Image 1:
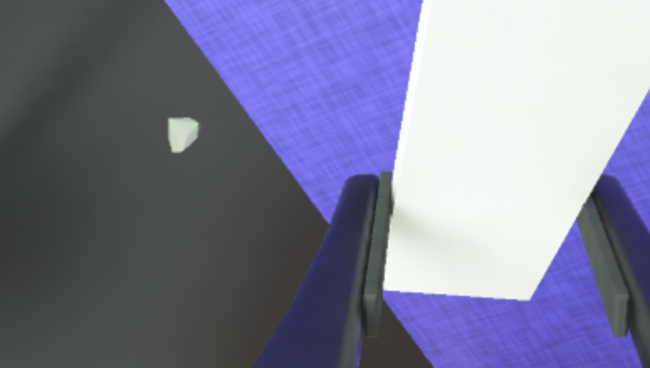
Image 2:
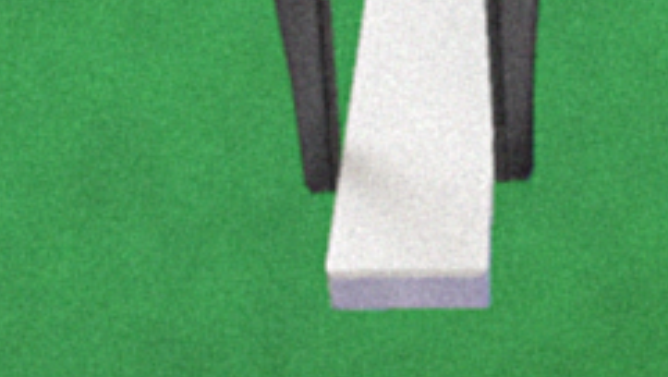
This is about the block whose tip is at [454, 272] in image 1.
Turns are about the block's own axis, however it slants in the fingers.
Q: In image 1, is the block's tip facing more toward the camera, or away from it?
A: Away
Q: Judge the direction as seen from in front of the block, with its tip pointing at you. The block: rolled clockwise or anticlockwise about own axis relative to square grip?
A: Anticlockwise
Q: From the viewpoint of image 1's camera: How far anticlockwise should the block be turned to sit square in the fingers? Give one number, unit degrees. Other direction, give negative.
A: +2
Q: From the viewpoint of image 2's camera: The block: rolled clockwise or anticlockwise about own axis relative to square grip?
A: Anticlockwise
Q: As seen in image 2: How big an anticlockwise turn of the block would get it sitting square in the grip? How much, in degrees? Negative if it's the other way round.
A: -2
